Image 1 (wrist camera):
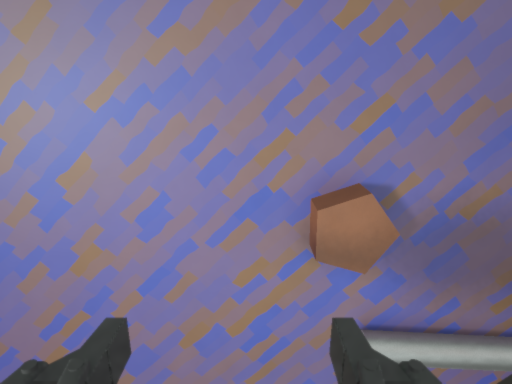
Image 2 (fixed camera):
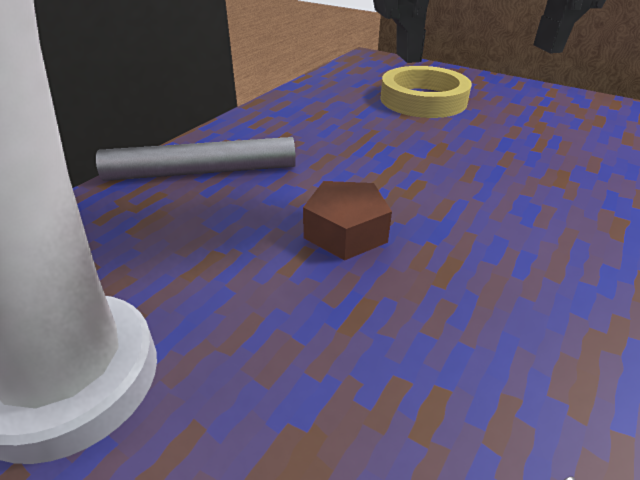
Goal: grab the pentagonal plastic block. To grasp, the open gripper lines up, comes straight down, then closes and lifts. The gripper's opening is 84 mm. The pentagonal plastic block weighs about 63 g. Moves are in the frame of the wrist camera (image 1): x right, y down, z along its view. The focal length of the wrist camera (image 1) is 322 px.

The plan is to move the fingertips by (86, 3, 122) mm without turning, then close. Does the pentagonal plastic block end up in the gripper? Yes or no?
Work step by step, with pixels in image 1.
Open fingertips: (297, 270) and (402, 270)
Their height above the table: 8 mm
Way in: clear.
The fingers overlap it by 20 mm from their tips.
They meet a corner or a slope.
That's too steep for friction to hold.
Answer: No
